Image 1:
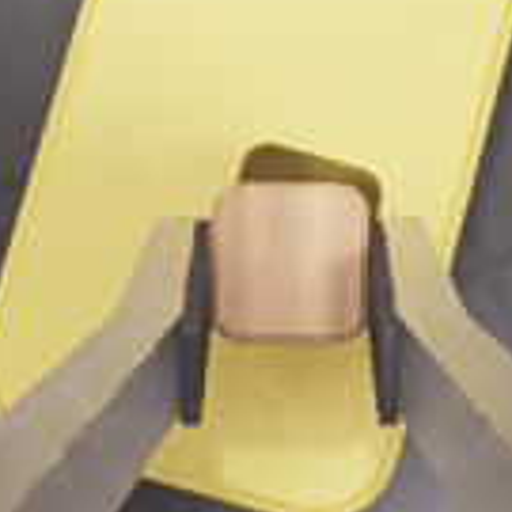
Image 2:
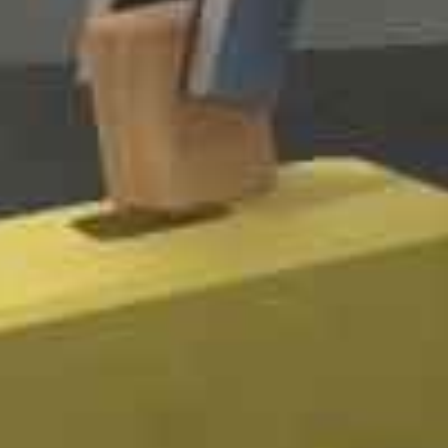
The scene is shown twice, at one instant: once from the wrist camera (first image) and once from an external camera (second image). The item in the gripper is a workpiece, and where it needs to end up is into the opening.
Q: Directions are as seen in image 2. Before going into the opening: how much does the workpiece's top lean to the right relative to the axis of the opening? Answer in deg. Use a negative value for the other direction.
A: 0
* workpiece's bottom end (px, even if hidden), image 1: (289, 274)
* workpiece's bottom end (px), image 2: (193, 196)
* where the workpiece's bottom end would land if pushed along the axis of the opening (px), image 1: (289, 274)
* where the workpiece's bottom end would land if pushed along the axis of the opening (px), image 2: (195, 208)
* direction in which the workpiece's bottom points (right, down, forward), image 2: [0.13, 0.97, 0.22]
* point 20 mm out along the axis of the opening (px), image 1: (300, 209)
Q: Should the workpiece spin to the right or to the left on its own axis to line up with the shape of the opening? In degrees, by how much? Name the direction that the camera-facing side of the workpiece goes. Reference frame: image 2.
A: left, 16°
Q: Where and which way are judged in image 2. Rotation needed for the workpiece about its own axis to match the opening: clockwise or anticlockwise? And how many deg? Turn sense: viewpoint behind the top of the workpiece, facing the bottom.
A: clockwise, 16°
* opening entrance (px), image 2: (150, 218)
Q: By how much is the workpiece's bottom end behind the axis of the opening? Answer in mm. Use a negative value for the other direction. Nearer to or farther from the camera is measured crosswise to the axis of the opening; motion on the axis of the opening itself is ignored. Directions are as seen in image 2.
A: 2
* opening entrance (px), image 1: (299, 225)
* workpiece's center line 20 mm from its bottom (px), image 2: (168, 20)
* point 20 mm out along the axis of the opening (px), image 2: (123, 41)
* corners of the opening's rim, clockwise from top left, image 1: (249, 135), (389, 174), (350, 316), (208, 276)
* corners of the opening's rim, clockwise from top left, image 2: (62, 221), (196, 194), (240, 215), (101, 243)
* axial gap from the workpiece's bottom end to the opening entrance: 1 mm
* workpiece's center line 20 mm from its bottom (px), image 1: (289, 263)
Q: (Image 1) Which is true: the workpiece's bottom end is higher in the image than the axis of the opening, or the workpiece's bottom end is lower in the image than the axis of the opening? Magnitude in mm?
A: lower, 5 mm
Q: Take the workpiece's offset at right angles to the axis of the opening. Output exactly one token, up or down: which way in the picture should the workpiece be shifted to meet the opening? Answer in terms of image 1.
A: up
